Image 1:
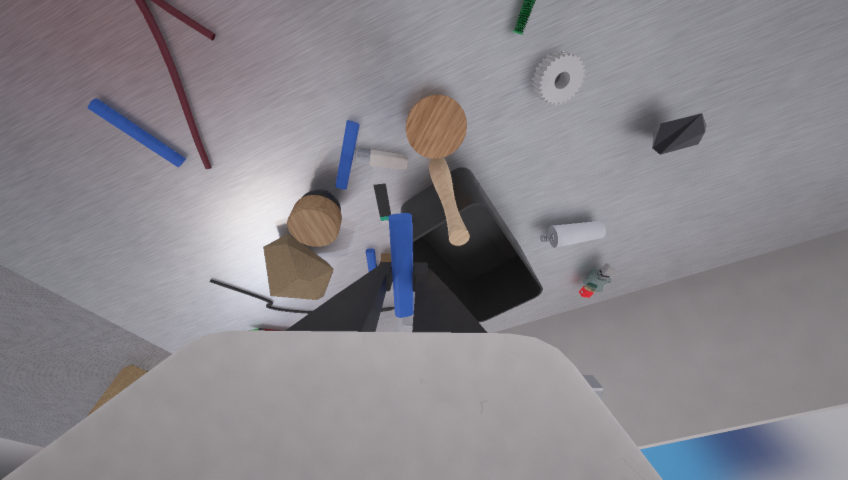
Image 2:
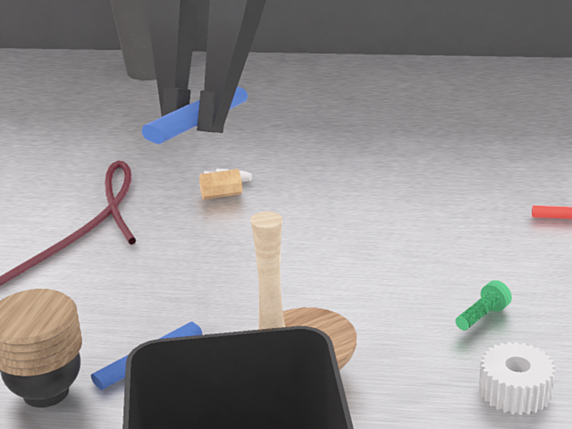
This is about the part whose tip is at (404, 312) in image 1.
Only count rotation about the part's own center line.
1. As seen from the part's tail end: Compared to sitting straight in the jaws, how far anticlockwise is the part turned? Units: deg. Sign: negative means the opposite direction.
13

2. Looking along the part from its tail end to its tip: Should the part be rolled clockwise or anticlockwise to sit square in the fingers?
Clockwise

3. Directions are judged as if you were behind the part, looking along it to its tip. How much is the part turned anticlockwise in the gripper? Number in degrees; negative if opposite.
13

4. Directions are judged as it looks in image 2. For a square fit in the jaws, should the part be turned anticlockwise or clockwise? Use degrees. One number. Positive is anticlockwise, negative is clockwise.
13
